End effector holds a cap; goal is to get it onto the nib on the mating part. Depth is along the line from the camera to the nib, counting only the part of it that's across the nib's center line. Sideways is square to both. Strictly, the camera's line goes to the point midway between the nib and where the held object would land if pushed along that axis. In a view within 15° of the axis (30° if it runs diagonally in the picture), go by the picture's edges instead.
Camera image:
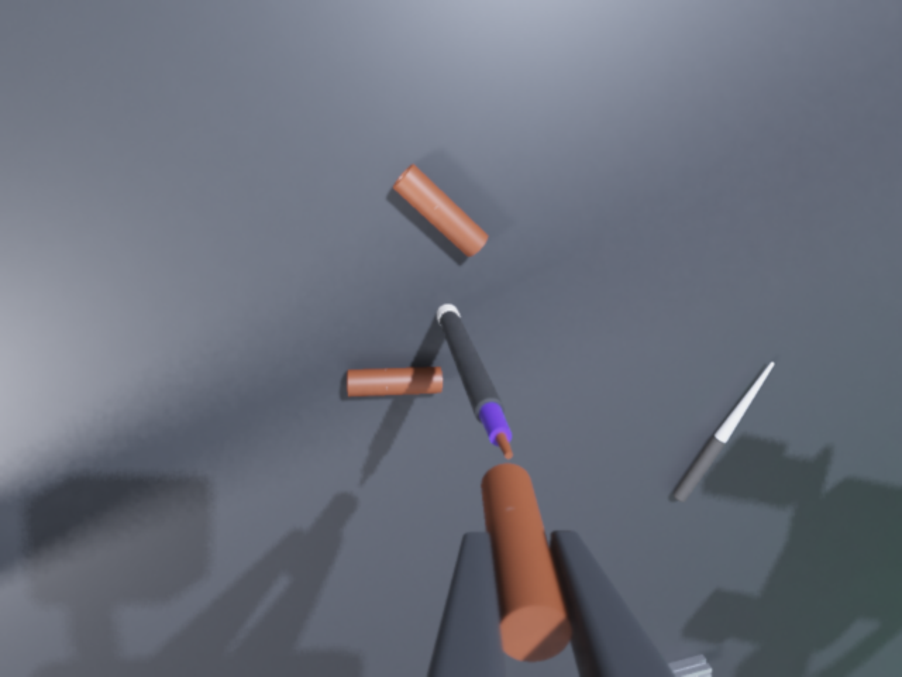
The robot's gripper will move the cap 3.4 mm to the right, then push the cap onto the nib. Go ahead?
No. Tilt the cap's back end 6° to the right and 6° further from the camera, pivoting on its leading end. Then make that move, and slide it straight on.
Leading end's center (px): (505, 484)
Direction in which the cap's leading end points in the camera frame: [-0.01, -0.32, 0.95]
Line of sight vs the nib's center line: 38°
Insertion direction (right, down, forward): [-0.15, -0.38, 0.91]
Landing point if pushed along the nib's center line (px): (496, 459)
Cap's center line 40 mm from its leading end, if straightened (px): (566, 637)
